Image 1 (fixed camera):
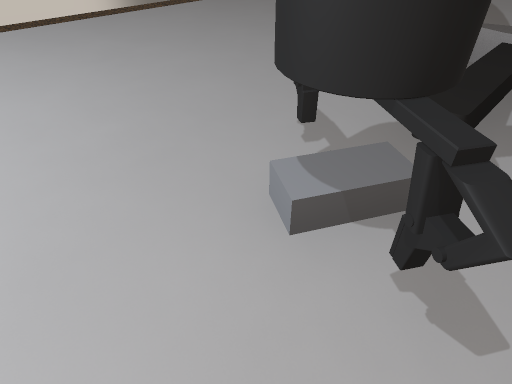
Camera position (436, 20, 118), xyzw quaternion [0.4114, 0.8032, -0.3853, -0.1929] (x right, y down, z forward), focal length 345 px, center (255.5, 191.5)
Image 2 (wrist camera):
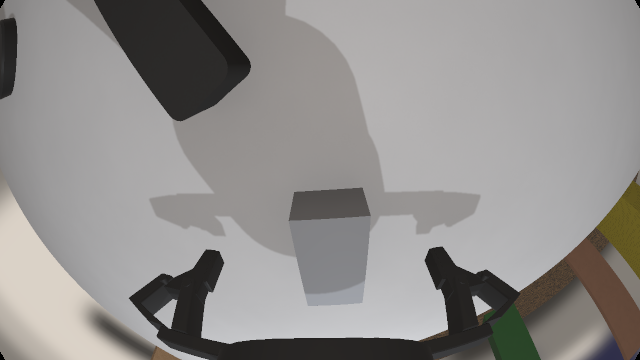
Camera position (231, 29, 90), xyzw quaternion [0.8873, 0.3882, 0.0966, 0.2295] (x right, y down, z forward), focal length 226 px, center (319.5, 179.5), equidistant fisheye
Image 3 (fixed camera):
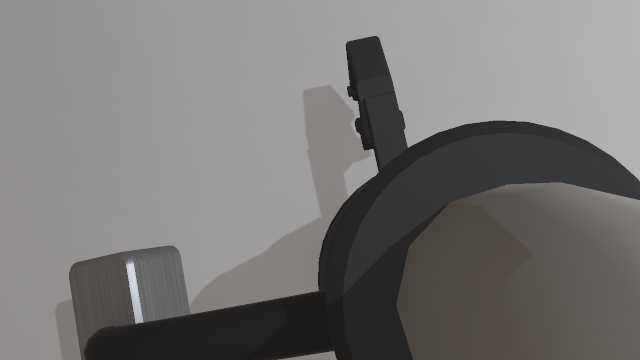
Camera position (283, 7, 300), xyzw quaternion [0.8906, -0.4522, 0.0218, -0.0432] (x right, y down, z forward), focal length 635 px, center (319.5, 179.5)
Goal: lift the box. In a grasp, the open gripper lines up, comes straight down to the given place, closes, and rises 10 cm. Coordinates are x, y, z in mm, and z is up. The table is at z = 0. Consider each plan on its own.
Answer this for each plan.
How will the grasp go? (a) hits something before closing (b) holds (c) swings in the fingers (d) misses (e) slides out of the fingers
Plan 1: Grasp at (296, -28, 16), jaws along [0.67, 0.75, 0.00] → b
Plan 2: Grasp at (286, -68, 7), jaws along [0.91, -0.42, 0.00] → d
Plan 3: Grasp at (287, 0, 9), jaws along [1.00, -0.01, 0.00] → e
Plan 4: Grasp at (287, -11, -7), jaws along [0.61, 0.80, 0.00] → a
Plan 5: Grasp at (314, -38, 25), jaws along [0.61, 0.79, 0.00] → d
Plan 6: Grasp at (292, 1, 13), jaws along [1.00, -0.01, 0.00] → e
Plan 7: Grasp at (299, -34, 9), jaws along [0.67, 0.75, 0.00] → b
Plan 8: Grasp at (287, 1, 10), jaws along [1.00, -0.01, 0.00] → e
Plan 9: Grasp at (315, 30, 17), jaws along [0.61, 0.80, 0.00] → a
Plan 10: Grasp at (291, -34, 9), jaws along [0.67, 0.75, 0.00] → b
